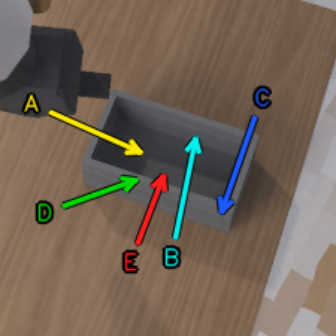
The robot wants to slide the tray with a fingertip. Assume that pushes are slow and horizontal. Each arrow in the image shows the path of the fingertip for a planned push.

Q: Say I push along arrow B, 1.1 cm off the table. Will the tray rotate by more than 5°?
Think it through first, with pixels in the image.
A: The push goes from (175, 237) to (195, 139).
In the image, it goes mostly up.
The center of mass is at (170, 162).
The push's line passes right of the center of mass.
Pushing up, right of the center of mass, turns it counterclockwise.
Answer: Yes.
